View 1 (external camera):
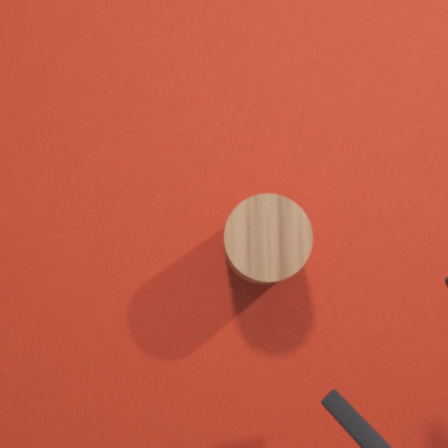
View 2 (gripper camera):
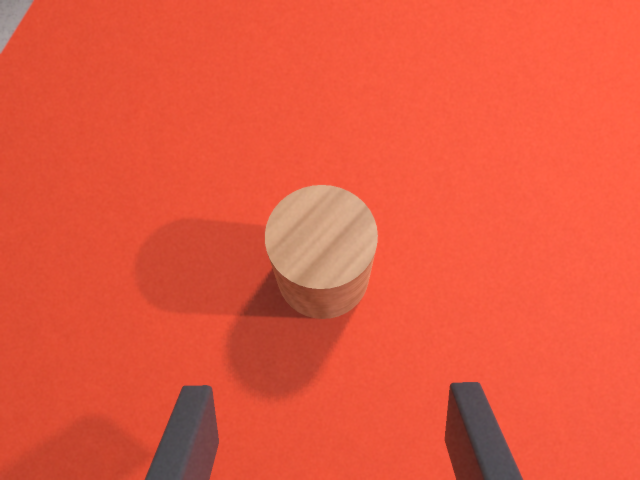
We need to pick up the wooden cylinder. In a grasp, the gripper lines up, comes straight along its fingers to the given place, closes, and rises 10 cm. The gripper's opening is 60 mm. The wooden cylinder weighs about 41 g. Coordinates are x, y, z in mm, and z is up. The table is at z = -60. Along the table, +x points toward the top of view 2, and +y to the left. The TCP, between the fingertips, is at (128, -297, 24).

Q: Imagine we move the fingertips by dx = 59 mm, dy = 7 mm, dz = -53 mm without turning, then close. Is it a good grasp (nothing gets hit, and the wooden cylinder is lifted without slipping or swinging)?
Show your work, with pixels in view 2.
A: Open fingertips: (240, 269) and (387, 266)
Their height above the table: 30 mm
Way in: clear.
The fingers overlap it by 21 mm from their tips.
Width at the pads: 42 mm
Once gripped, the pads press on it about 5° from head-on.
Weight: about 41 g
Center of mass: (322, 256)
The pads can hold that.
Answer: Yes

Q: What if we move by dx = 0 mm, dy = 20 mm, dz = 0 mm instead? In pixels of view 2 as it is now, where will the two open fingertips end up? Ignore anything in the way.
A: (140, 414) and (369, 412)

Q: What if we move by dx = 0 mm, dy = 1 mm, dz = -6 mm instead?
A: (218, 415) and (439, 413)
